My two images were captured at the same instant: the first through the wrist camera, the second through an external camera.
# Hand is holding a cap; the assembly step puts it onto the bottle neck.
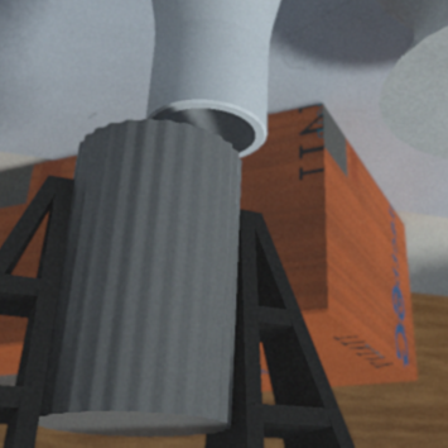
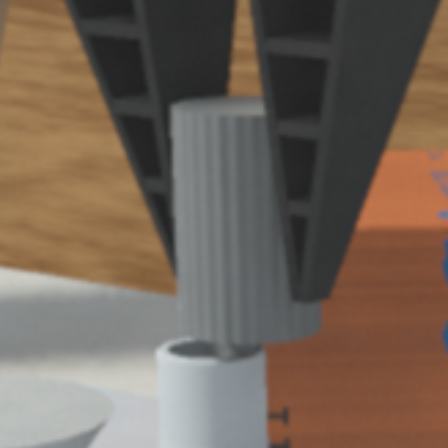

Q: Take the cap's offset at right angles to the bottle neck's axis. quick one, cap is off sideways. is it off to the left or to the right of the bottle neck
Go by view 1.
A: to the left
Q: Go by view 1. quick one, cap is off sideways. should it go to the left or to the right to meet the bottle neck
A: to the right
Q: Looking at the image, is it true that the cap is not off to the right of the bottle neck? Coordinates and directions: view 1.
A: Yes
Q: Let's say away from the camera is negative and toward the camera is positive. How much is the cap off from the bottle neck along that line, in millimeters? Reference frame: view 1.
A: -2.2 mm
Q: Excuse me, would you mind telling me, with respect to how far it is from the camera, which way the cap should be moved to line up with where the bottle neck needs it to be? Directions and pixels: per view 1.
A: Nearer the camera
